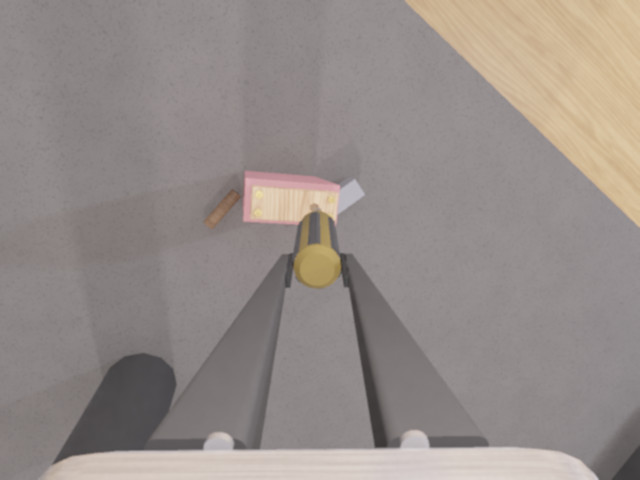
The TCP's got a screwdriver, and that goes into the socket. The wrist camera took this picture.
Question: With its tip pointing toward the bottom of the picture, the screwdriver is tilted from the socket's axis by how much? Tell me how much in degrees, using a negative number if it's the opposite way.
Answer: -5.4

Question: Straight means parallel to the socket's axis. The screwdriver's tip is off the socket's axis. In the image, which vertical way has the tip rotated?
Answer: Up

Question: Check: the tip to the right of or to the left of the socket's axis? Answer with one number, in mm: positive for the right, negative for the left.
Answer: -2.2

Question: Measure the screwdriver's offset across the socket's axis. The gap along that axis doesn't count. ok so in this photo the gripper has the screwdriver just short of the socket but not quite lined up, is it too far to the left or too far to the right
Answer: too far to the left

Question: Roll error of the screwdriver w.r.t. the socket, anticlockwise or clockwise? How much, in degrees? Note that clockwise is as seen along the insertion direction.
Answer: anticlockwise, 6.2°

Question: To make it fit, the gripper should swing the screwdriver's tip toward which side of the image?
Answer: Left

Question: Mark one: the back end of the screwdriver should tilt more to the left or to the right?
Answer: right

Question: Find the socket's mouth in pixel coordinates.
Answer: (314, 207)

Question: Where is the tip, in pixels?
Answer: (317, 210)

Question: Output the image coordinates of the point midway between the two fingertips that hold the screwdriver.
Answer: (317, 257)

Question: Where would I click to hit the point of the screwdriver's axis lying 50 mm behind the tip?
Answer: (317, 231)

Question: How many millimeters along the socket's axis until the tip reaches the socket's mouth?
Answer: Can't tell exactly when looking along the axis: about 9 to 40 mm. A look from the side would help.

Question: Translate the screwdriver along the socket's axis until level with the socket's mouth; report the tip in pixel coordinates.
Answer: (311, 206)
